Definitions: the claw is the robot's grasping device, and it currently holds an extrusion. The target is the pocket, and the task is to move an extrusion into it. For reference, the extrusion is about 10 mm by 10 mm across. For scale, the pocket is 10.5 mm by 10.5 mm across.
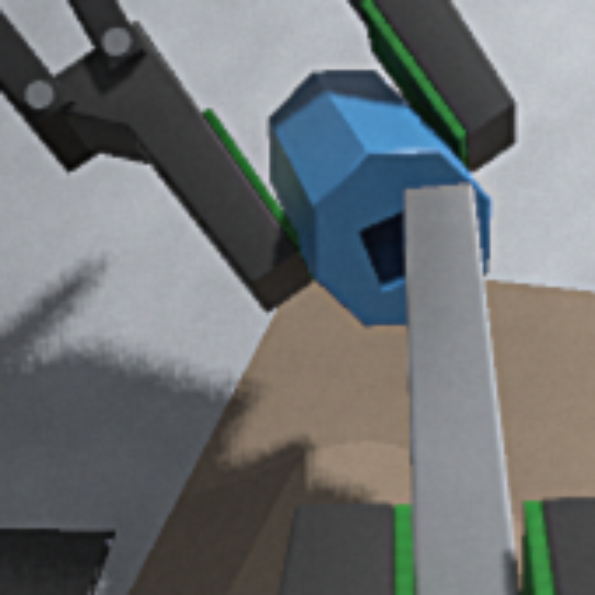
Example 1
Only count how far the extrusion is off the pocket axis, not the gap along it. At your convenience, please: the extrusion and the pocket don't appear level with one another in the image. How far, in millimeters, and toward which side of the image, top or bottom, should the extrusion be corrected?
Toward the bottom, 7 mm
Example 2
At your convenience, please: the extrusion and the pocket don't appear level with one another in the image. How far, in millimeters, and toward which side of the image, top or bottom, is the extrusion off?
Toward the top, 7 mm
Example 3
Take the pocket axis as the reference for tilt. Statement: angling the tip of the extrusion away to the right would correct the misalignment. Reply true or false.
false
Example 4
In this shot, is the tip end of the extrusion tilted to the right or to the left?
It's tilted to the right.
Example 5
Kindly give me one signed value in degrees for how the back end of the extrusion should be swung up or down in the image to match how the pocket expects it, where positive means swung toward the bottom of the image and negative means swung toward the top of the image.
-6°
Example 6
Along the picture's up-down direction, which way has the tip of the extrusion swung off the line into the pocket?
Upward
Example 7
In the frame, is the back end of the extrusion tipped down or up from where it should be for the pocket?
down
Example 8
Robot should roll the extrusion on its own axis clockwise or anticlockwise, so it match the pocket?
anticlockwise
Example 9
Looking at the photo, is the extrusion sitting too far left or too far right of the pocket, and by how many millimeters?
Too far right, 4 mm
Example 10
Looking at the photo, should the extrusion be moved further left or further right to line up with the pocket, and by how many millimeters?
Further left, 4 mm
